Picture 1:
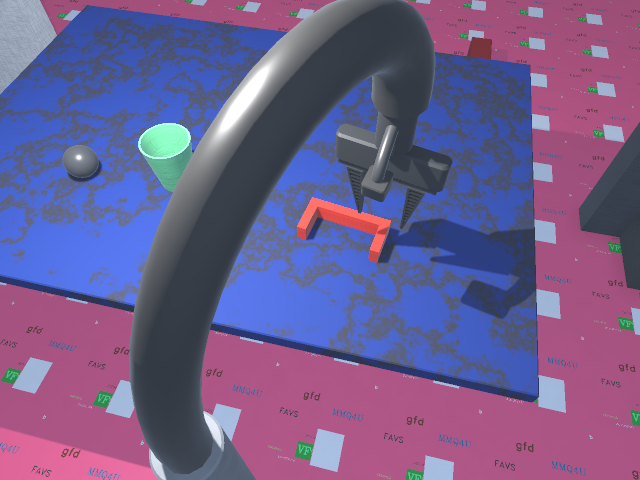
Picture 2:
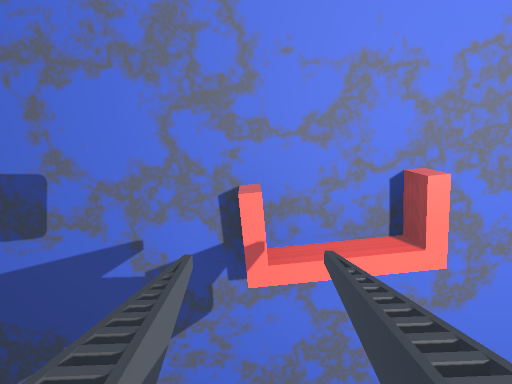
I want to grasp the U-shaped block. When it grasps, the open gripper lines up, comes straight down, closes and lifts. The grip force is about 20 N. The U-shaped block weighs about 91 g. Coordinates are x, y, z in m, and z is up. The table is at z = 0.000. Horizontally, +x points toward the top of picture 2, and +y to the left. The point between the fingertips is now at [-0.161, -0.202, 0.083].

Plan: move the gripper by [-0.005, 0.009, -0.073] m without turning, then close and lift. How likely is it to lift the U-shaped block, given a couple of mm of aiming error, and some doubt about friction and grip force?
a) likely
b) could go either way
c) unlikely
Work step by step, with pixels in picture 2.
Open fingertips: [199, 222] and [285, 219]
Their height above the table: 0.011 m
Way in: clear.
The fingers overlap it by 0.019 m from their tips.
Width at the pads: 0.015 m
Once gripped, the pads press on it about 5° from head-on.
Weight: about 91 g
Center of mass: [340, 240], 0.064 m horizontally from the middle of where it's gripped
The pads can hold that.
Answer: a
